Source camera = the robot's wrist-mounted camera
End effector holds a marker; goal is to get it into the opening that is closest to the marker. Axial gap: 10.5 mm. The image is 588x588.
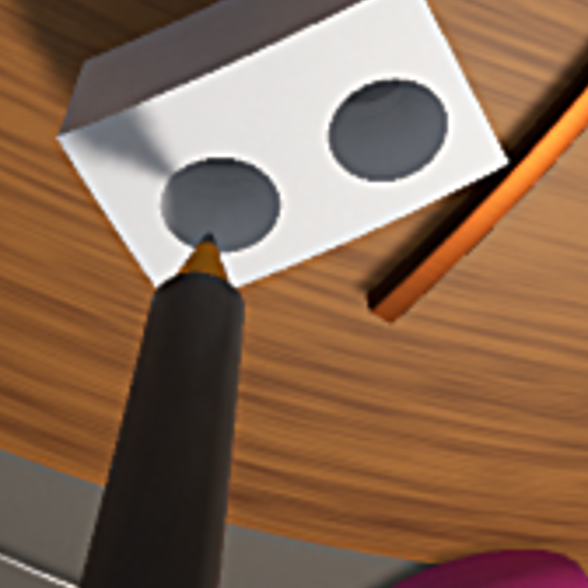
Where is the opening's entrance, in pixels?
[220, 206]
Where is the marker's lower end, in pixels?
[209, 236]
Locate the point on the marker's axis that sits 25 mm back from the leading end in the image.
[196, 318]
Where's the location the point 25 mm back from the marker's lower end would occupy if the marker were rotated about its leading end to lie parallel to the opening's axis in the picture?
[207, 319]
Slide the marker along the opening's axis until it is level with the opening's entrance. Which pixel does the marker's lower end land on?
[209, 206]
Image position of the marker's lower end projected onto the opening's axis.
[220, 236]
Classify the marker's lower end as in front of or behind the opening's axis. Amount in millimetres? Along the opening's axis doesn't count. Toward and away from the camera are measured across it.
0.1 mm in front
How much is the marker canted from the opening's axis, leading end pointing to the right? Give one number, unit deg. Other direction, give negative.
4
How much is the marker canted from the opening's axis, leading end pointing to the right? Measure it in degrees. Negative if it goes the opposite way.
4
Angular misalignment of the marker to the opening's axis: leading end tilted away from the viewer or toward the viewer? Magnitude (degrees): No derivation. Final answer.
0 degrees
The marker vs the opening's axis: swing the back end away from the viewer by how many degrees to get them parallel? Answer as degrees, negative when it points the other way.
0
